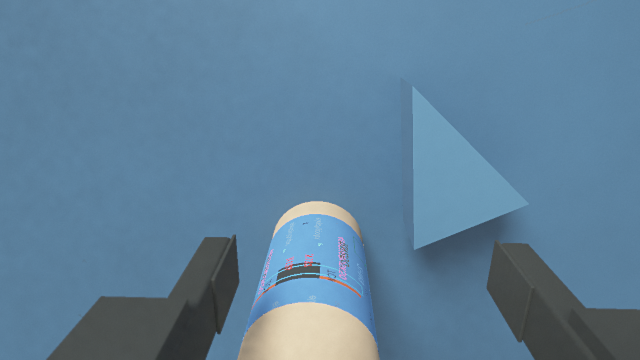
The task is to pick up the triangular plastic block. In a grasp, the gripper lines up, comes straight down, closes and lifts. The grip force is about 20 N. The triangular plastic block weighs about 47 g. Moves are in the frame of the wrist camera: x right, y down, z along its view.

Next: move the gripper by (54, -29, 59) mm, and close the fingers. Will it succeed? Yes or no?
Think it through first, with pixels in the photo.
Open fingertips: (387, 166) and (557, 169)
Their height above the table: 18 mm
Way in: clear.
The fingers overlap it by 11 mm from their tips.
Width at the pads: 42 mm
Once gripped, the pads press on it about 20° from head-on.
Weight: about 47 g
Center of mass: (443, 172), 4 mm horizontally from the middle of where it's gripped
The pads can hold that.
Answer: Yes

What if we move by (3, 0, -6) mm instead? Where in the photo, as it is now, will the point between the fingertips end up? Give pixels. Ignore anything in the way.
(376, 266)

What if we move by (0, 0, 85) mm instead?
(345, 227)

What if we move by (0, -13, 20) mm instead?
(356, 211)

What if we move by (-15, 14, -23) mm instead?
(310, 343)

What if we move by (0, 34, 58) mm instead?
(348, 312)

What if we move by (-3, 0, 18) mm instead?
(348, 251)

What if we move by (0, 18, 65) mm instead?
(347, 272)

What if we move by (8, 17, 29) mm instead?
(375, 291)
